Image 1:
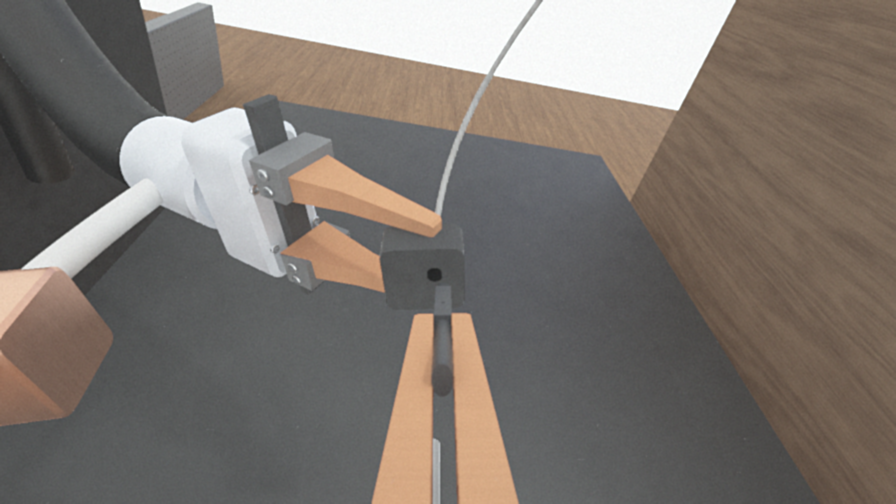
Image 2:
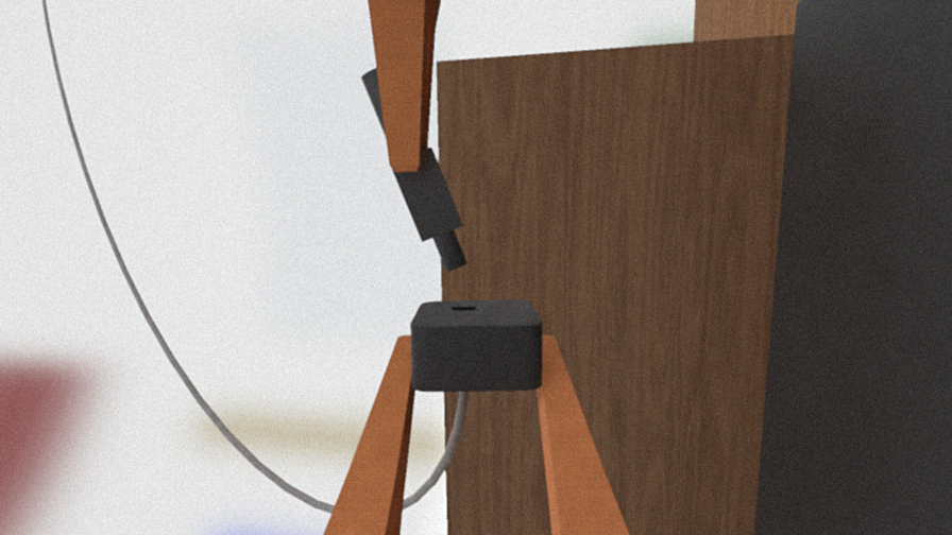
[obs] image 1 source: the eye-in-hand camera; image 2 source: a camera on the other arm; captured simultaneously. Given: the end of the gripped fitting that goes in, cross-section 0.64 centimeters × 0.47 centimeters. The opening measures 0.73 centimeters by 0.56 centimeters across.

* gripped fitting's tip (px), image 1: (443, 290)
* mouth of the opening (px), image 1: (434, 275)
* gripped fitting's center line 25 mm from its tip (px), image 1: (443, 321)
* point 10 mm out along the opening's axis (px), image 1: (434, 293)
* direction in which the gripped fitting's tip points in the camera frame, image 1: [0.00, -0.31, 0.95]
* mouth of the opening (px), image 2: (464, 308)
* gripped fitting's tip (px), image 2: (456, 267)
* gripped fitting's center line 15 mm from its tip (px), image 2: (436, 218)
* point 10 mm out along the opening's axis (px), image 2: (464, 272)
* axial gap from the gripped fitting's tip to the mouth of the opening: 11 mm
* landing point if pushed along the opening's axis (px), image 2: (457, 305)
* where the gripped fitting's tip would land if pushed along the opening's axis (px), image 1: (443, 270)

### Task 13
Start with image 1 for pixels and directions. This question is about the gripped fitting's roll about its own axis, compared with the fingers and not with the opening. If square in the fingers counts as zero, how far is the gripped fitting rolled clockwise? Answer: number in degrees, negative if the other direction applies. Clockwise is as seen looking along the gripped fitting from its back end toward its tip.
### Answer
0

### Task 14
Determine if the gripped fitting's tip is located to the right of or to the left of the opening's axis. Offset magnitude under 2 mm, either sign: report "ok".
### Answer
right

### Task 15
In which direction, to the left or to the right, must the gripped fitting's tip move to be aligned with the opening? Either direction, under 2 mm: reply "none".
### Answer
left

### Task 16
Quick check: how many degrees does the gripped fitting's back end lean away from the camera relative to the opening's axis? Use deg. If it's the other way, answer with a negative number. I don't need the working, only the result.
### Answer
-21

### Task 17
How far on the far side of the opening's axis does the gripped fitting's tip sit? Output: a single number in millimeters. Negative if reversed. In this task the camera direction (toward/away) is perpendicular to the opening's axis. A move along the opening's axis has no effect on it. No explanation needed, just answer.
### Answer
-2

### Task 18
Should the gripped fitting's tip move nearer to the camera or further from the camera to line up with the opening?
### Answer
further
